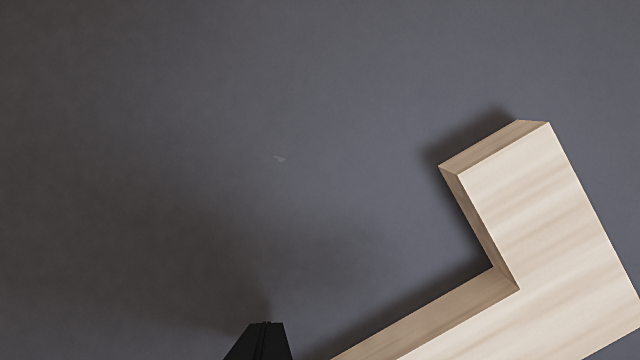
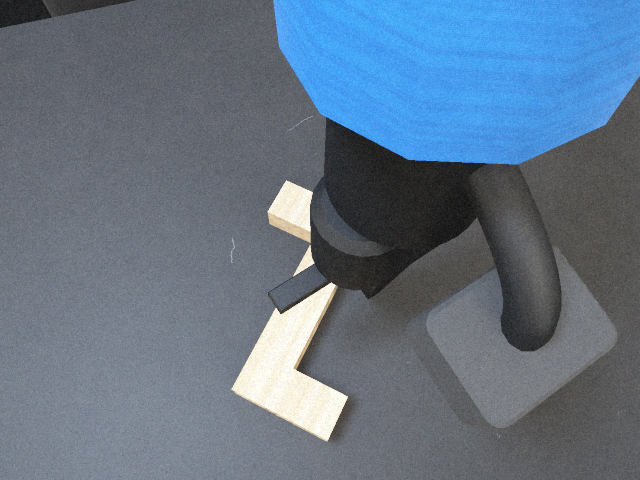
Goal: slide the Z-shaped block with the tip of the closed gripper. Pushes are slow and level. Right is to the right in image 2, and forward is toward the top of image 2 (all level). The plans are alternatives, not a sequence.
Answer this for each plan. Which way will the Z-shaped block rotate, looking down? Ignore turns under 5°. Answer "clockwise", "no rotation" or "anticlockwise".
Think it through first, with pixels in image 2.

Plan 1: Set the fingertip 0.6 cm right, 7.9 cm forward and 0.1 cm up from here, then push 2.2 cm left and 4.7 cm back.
Center of mass: (305, 302)
Path: (373, 164) to (339, 234)
The line of the push goes through the center of mass.
That leaves almost no lever to turn it.
Answer: no rotation

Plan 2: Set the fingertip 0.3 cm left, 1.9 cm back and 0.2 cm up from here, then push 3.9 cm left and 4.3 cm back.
Center of mass: (305, 302)
Path: (365, 321) to (290, 403)
Looking along the push, its line passes 3.1 cm left of the center of mass.
Pushing on the left turns it clockwise.
Answer: clockwise

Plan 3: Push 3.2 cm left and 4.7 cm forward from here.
Center of mass: (305, 302)
Path: (368, 289) to (311, 212)
Looking along the push, its line passes 3.4 cm right of the center of mass.
Pushing on the right turns it counterclockwise.
Answer: anticlockwise

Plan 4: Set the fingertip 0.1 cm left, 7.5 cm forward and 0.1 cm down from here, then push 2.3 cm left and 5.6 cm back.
Center of mass: (305, 302)
Path: (362, 173) to (325, 258)
The line of the push goes through the center of mass.
That leaves almost no lever to turn it.
Answer: no rotation

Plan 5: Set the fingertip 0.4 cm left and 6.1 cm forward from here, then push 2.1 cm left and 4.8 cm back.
Center of mass: (305, 302)
Path: (358, 192) to (323, 267)
Looking along the push, its line passes 0.1 cm left of the center of mass.
That leaves almost no lever to turn it.
Answer: no rotation

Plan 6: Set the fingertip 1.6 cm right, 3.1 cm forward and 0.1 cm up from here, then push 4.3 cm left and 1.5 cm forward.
Center of mass: (305, 302)
Path: (395, 236) to (321, 213)
Looking along the push, its line passes 5.4 cm right of the center of mass.
Pushing on the right turns it counterclockwise.
Answer: anticlockwise

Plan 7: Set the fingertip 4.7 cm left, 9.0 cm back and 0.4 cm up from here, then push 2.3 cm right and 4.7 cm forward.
Center of mass: (305, 302)
Path: (278, 463) to (325, 365)
Looking along the push, its line passes 2.6 cm right of the center of mass.
Pushing on the right turns it counterclockwise.
Answer: anticlockwise

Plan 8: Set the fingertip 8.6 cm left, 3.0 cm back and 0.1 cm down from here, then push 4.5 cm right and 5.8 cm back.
Center of mass: (305, 302)
Path: (210, 341) to (292, 458)
Looking along the push, its line passes 5.3 cm right of the center of mass.
Pushing on the right turns it counterclockwise.
Answer: anticlockwise
